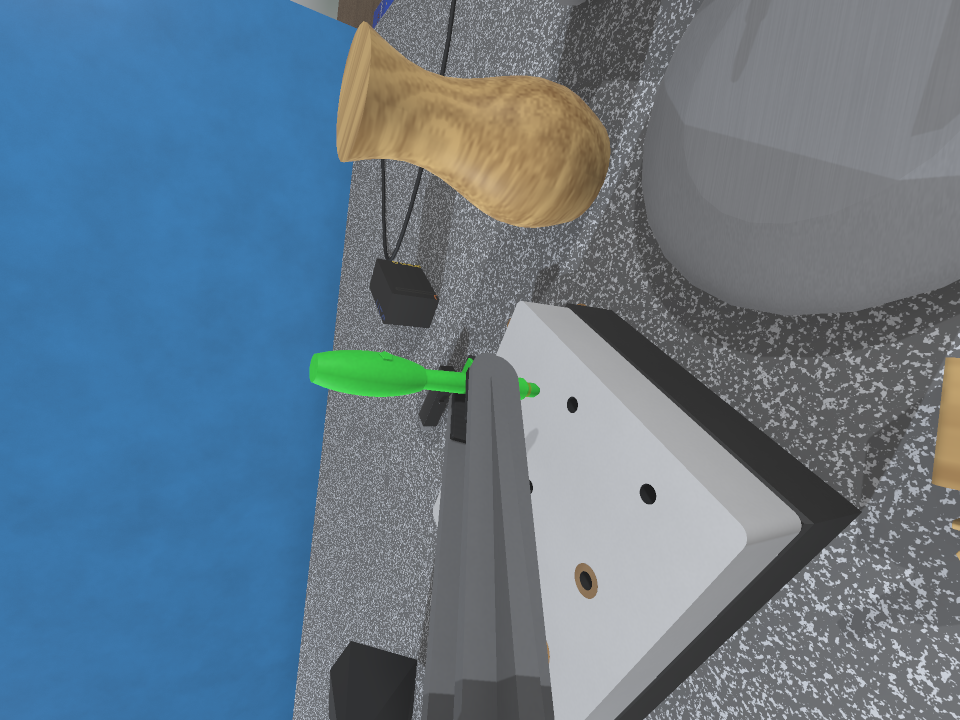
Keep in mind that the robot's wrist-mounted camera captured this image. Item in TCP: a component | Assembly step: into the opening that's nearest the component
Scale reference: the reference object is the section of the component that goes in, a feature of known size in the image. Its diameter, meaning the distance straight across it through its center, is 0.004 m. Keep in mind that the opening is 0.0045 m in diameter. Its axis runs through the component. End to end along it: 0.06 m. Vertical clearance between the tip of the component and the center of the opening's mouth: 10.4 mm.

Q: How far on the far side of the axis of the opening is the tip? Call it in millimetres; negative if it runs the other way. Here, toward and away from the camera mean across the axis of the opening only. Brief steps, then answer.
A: Tip at (537, 390), opening at (572, 404)
Gap along the axis ≈ 10.4 mm
Pushed straight in, it lands at (566, 391)
Its miss has a component of 6.0 px farther from the camera
Scale that way ≈ 2.38 px/mm
Offset = 6.0 / 2.38 = 2.5 mm
Answer: 2.5
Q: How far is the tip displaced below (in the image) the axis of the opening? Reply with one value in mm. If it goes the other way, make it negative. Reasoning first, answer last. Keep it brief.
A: Tip at (537, 390), opening at (572, 404)
Gap along the axis ≈ 10.4 mm
Pushed straight in, it lands at (566, 391)
Its miss has a component of 13.2 px up in the image
Scale that way ≈ 3.54 px/mm
Offset = 13.2 / 3.54 = 3.7 mm
Answer: -3.7
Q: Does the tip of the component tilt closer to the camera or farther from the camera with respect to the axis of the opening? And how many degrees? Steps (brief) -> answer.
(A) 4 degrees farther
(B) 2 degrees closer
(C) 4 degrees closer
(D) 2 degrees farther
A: If it were straight, the component would be seen about 52° from end-on
It's seen about 48° from end-on
Its back end leans 52 - 48 = 4° closer to the camera, so its tip points farther from the camera
Answer: A
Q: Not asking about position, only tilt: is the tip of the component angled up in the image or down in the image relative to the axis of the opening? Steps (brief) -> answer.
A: Tip at (537, 390)
50 mm back along its center line: (362, 372)
If it were straight, that would be at (355, 385)
The difference has a component of 12.0 px up in the image
At about 4.63 px/mm, that's 12.0 / 4.63 = 2.6 mm
Its back end leans asin(2.6 / 50) = 3° that way, so its tip points down in the image
Answer: down
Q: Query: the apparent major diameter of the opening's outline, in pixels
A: 16 px
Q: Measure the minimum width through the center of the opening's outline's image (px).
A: 11 px
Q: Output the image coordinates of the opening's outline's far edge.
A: (566, 404)
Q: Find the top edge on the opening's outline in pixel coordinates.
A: (572, 396)
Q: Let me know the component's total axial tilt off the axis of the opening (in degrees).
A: 6 degrees
